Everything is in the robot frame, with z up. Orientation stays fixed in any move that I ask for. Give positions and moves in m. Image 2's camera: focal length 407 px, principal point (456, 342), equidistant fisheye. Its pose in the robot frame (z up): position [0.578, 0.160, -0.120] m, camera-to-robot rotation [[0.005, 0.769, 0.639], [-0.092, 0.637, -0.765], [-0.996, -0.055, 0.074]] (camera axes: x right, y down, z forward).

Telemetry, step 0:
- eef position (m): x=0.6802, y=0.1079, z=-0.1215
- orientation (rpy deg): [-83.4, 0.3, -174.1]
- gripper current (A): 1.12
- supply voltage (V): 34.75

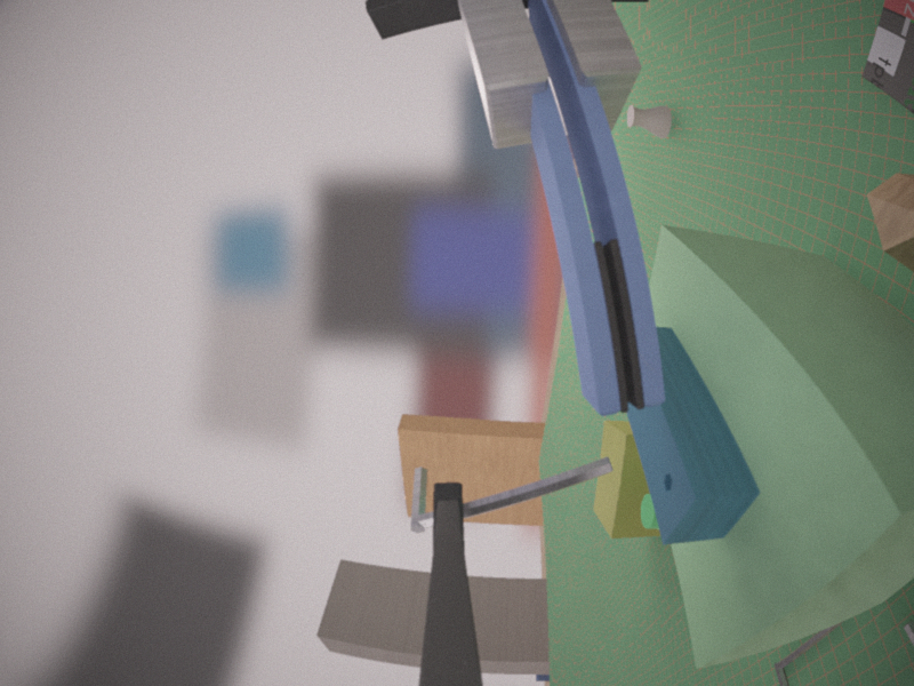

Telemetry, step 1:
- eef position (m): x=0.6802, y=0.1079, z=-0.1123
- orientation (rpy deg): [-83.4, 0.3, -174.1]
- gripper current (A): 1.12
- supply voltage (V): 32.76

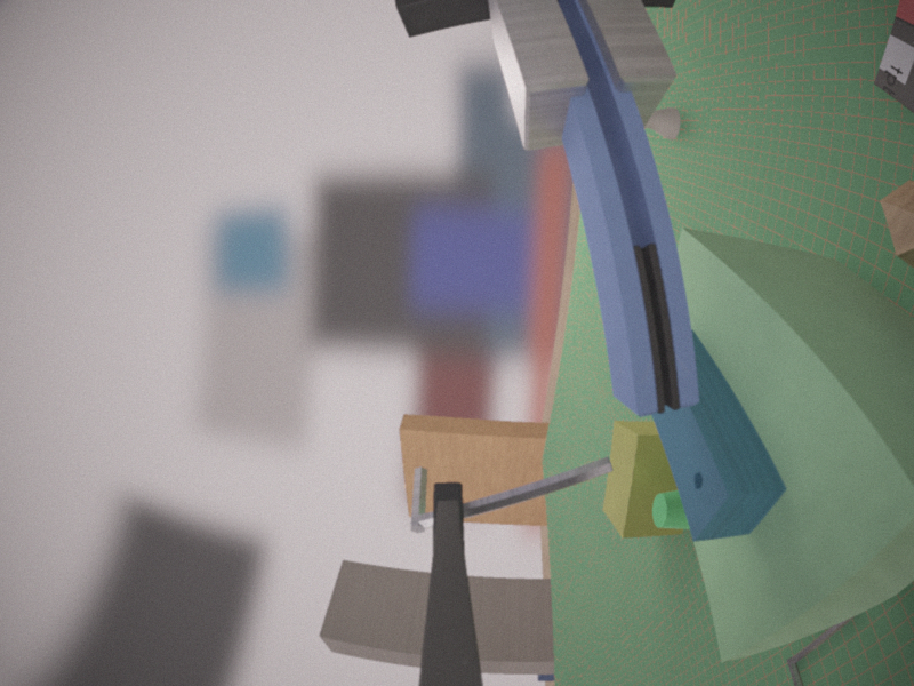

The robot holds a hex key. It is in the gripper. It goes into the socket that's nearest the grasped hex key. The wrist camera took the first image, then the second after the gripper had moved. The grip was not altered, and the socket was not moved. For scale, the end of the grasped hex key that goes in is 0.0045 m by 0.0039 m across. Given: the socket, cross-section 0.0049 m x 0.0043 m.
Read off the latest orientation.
[-83.4, 0.3, -174.1]
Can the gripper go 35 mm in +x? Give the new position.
x=0.7152, y=0.1079, z=-0.1123
